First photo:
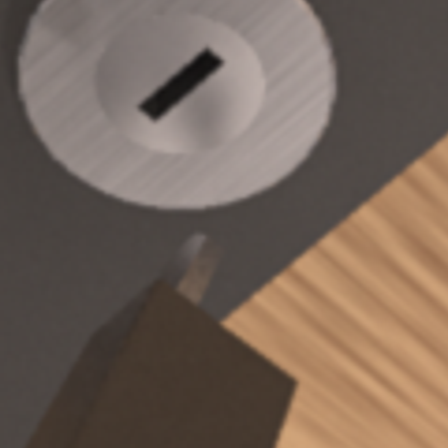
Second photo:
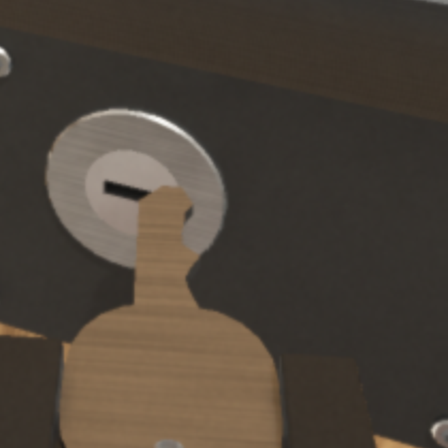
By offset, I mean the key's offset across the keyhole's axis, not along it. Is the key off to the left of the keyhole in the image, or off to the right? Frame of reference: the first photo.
It's off to the right.

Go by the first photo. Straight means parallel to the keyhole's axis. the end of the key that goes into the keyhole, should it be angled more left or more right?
left

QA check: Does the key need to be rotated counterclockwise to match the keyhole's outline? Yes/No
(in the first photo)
No

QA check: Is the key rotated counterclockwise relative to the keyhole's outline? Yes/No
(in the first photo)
Yes

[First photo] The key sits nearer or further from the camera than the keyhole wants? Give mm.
Further, 11.2 mm.
